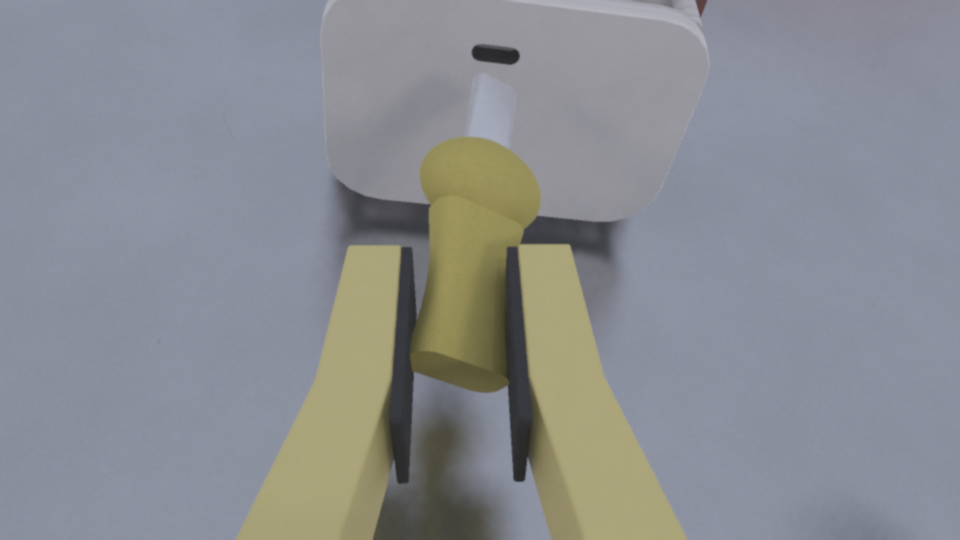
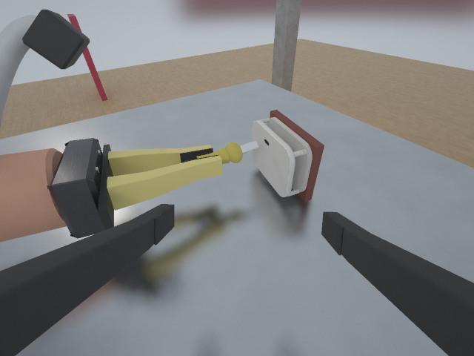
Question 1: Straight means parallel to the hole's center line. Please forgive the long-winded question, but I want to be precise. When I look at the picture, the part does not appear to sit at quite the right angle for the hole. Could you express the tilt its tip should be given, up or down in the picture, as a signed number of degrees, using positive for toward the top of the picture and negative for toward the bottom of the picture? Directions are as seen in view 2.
-5°

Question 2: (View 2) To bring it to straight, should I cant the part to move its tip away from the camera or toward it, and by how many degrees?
Tip away from the camera, 8°

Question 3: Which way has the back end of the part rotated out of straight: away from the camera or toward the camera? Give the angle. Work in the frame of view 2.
Away from the camera, 8°
